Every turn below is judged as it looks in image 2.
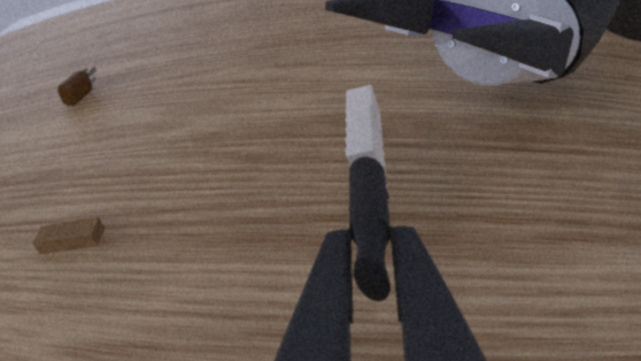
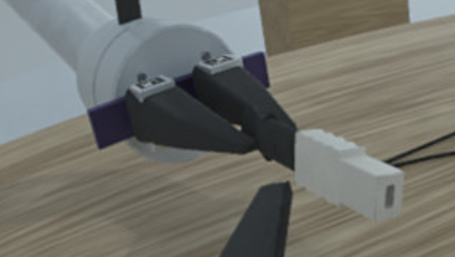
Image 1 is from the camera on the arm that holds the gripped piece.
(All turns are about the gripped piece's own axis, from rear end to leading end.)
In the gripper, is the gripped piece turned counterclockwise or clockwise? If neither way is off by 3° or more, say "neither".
Clockwise
